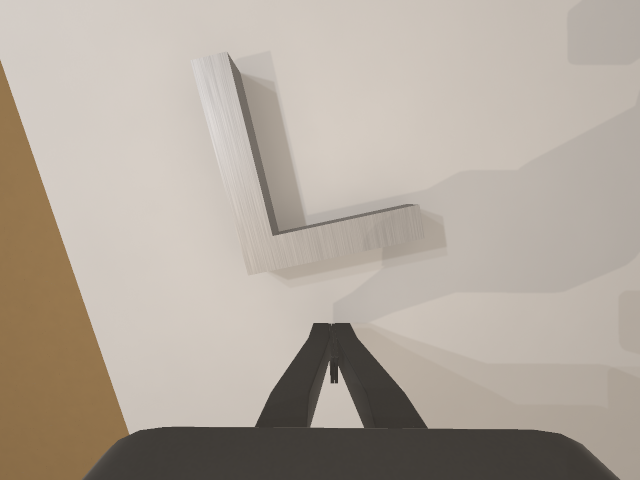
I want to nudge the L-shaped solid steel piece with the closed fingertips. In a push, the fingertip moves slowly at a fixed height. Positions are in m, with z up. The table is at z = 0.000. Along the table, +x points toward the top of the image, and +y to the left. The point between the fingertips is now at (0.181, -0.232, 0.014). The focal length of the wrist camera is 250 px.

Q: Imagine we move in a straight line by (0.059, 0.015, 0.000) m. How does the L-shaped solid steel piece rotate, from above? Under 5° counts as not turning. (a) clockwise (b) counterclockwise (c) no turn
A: c
